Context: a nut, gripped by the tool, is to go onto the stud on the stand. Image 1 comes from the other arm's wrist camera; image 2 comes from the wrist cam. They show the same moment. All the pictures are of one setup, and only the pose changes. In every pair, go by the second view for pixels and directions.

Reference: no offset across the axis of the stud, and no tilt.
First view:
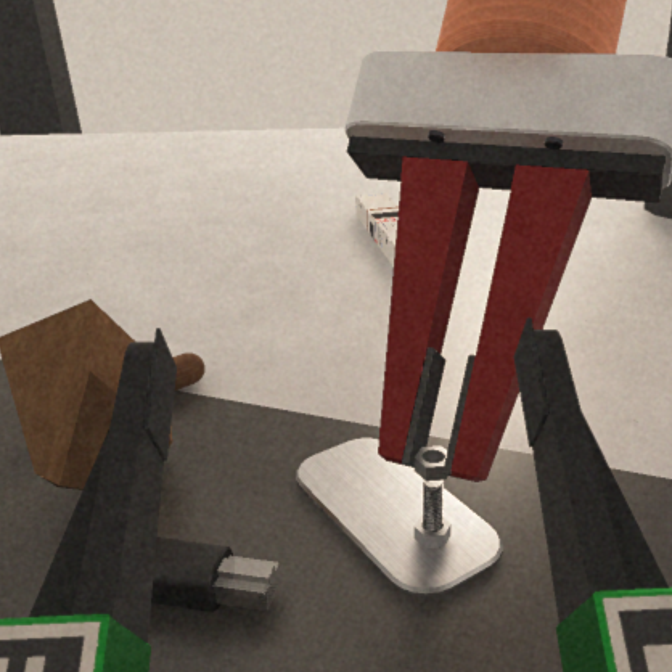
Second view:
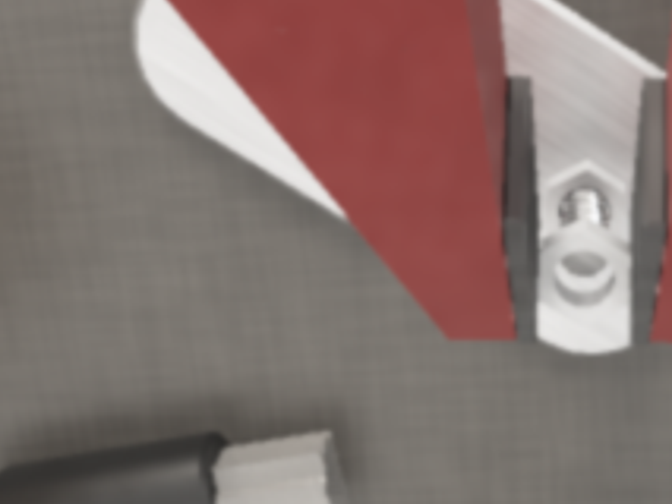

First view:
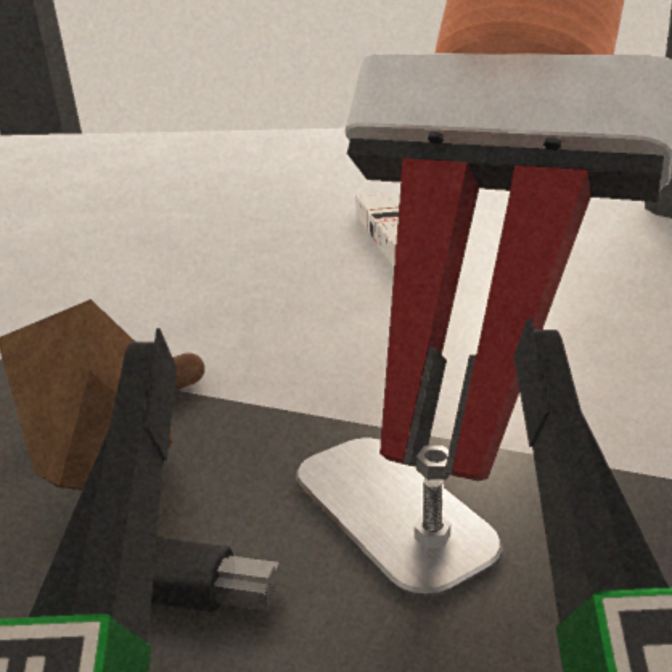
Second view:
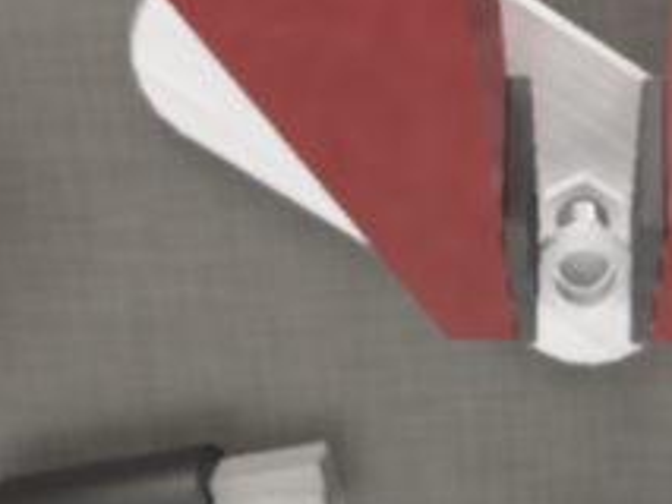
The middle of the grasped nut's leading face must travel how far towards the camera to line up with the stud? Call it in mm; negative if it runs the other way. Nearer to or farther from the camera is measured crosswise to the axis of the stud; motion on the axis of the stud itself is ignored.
-1.1
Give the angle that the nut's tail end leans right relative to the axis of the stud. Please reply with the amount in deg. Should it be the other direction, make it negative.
2.0
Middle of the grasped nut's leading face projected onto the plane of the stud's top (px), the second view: x=583, y=255

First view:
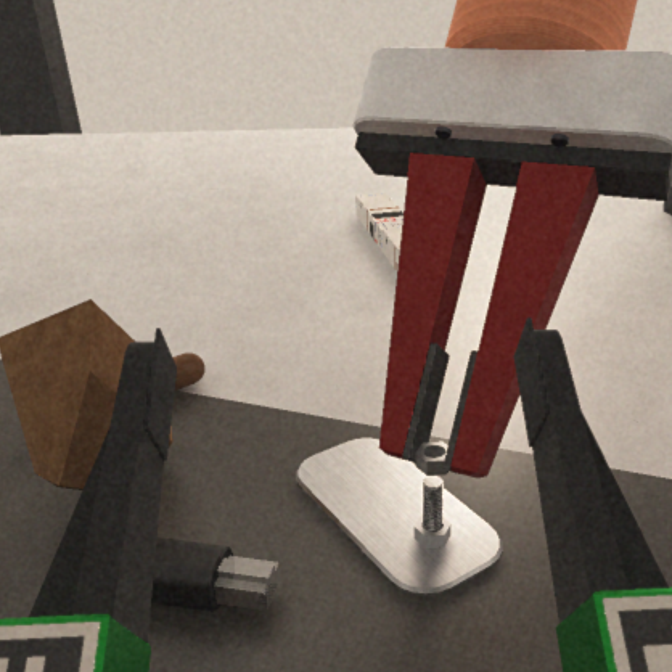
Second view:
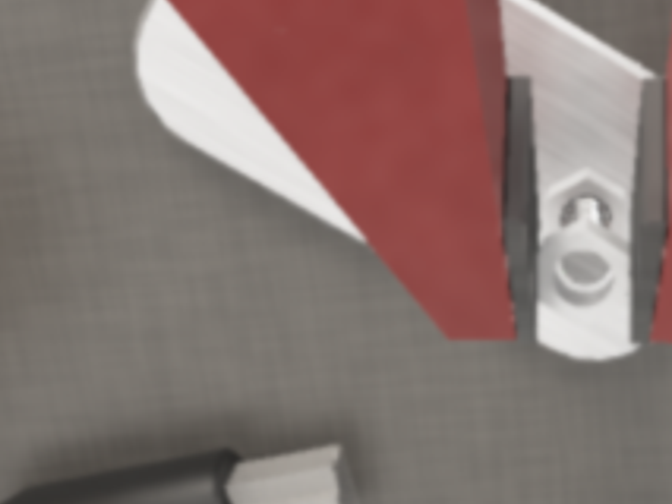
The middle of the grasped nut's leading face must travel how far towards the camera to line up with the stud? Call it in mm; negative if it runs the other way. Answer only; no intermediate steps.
-1.2
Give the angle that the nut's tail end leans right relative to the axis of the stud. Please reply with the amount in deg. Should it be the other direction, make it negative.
-3.1
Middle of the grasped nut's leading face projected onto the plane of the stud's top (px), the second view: x=585, y=251

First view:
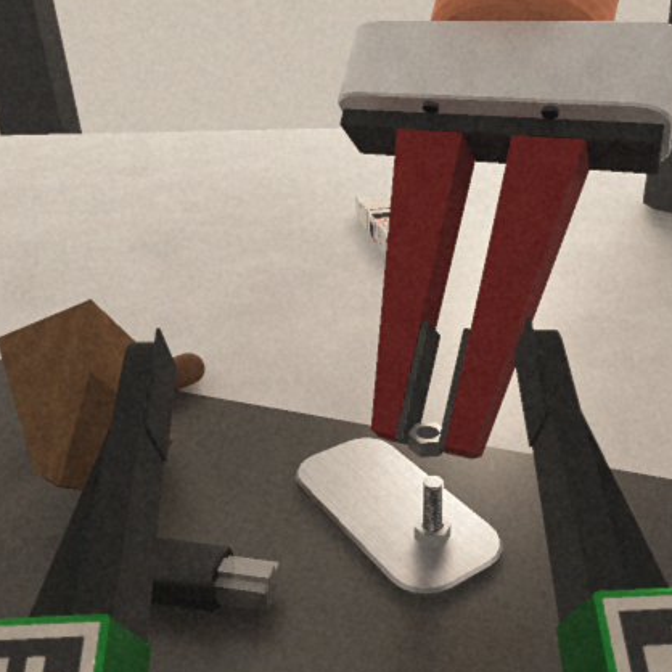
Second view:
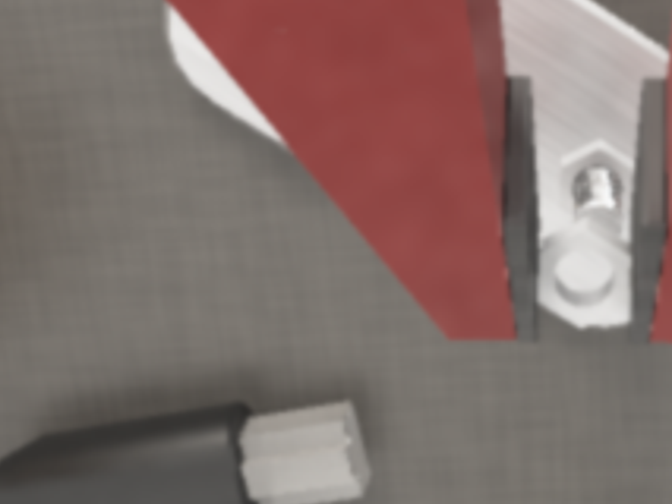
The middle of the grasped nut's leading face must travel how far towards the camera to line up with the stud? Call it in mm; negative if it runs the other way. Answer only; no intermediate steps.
0.7
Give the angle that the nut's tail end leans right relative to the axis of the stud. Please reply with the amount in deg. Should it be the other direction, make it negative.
-0.2
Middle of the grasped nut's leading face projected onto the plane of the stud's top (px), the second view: x=584, y=232

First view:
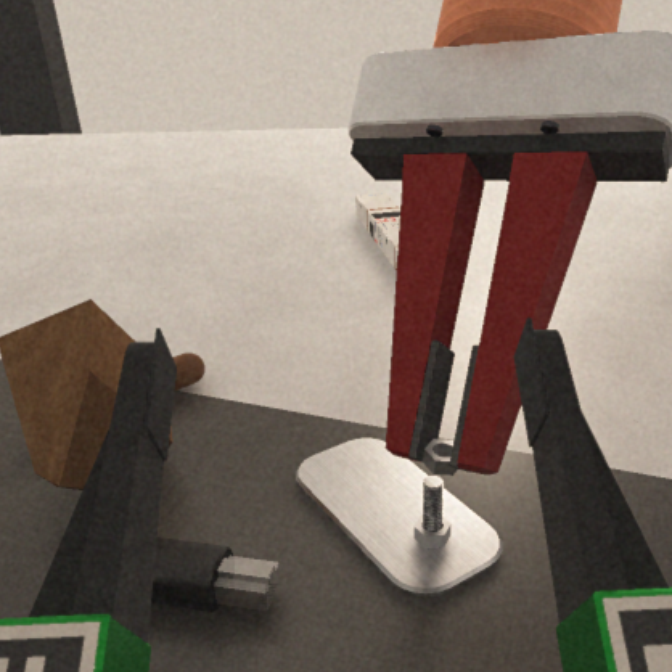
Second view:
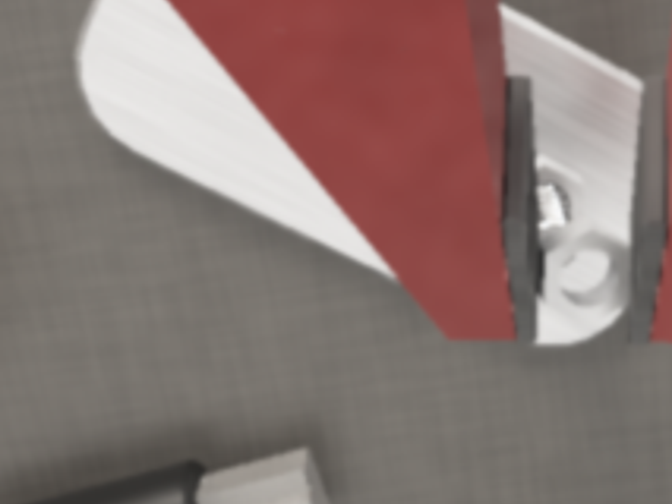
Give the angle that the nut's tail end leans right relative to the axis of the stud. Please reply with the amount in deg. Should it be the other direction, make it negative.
6.9
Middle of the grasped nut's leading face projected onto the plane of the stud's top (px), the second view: x=574, y=245

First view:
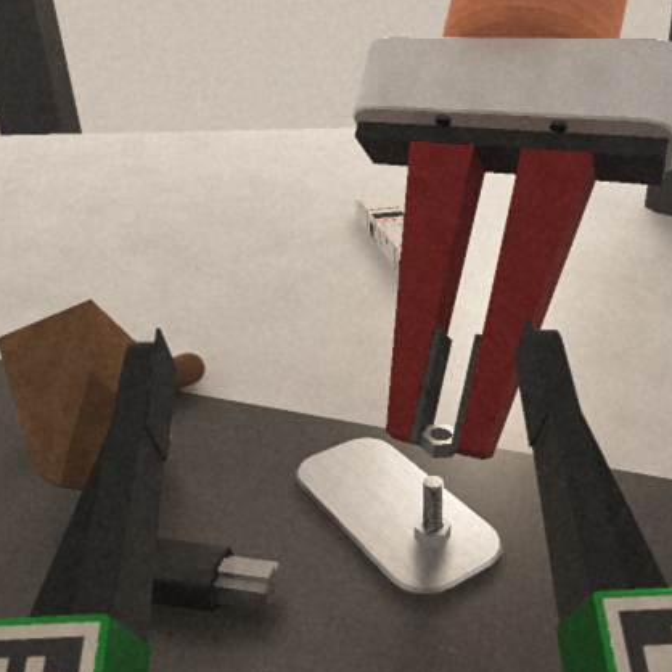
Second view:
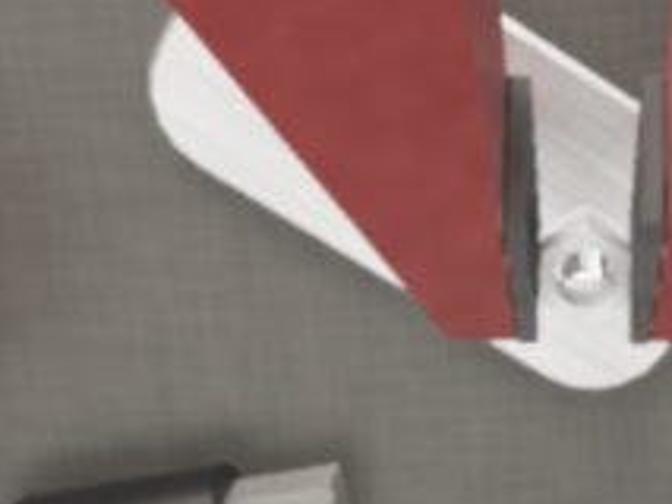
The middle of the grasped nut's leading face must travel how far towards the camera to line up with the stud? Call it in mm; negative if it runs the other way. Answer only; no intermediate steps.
-6.6
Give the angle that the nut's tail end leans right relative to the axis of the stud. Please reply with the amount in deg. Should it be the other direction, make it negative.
2.5
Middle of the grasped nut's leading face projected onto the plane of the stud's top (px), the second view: x=583, y=244
